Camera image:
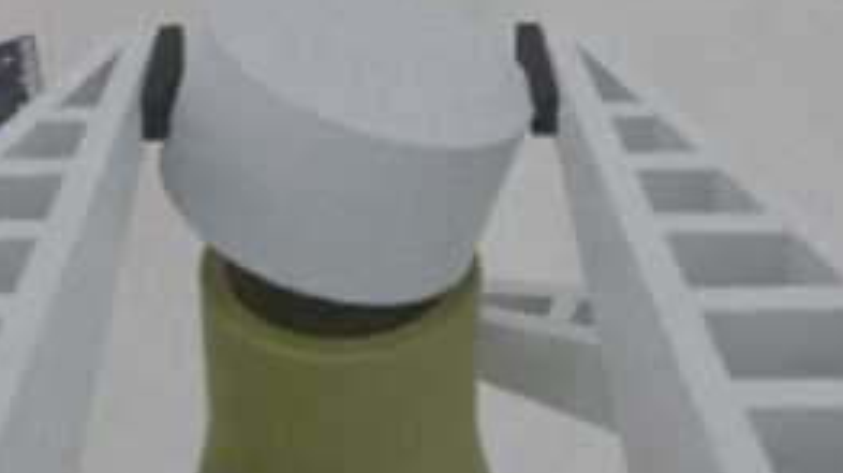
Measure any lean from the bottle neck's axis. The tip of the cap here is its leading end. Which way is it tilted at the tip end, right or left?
left
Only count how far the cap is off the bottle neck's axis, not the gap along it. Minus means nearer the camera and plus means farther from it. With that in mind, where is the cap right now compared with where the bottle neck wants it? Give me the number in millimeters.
+3.0 mm
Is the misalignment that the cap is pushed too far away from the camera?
Yes
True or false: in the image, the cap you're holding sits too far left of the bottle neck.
True
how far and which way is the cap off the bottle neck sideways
2.1 mm left
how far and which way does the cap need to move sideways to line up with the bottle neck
2.1 mm right
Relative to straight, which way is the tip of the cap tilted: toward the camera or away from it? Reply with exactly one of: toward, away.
toward
